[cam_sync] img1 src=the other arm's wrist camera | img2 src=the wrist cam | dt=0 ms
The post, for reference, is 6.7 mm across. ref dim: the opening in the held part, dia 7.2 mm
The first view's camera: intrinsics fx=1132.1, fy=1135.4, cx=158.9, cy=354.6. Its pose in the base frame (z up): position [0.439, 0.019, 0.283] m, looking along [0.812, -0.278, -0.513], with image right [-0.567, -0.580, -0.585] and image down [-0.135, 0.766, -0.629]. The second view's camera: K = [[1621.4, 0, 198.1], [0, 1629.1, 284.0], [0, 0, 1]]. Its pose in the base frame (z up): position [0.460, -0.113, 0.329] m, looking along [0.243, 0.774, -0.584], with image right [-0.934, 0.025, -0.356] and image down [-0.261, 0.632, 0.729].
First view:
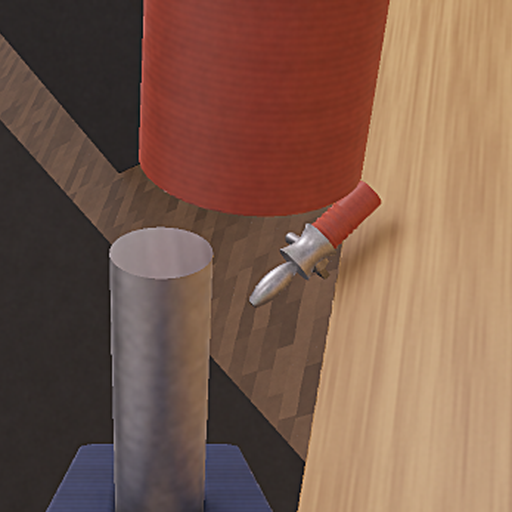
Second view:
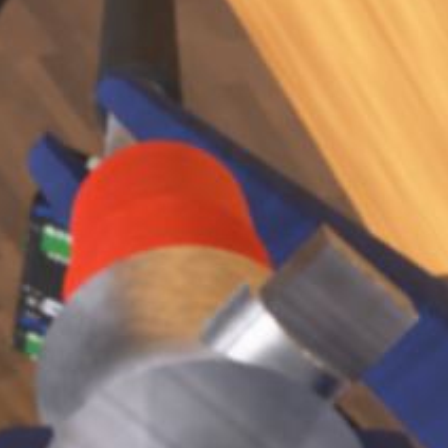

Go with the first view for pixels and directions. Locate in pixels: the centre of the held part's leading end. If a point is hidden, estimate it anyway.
(249, 164)
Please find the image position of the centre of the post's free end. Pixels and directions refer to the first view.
(161, 252)
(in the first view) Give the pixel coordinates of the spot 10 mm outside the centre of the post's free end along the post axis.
(162, 104)
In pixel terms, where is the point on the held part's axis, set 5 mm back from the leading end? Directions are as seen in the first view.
(256, 91)
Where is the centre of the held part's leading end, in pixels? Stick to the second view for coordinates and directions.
(159, 225)
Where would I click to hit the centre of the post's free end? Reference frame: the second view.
(137, 275)
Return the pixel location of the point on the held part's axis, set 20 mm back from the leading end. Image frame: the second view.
(174, 322)
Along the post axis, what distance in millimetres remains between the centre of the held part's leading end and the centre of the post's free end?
4.7 mm
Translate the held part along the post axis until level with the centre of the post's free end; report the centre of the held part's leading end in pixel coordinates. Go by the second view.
(159, 205)
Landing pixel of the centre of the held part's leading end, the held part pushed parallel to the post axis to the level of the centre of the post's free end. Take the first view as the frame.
(246, 228)
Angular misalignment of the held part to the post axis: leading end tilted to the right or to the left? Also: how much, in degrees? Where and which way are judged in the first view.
2° left
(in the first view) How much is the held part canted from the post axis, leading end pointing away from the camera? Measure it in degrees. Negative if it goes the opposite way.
1
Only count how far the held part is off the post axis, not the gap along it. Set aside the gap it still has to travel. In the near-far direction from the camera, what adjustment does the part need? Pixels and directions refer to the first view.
Move it nearer the camera.
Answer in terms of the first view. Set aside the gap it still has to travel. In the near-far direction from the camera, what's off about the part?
It's too far from the camera.
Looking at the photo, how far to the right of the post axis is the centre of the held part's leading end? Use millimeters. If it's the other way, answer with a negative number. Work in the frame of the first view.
5.5
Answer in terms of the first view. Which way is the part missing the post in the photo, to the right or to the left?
It's missing it to the right.
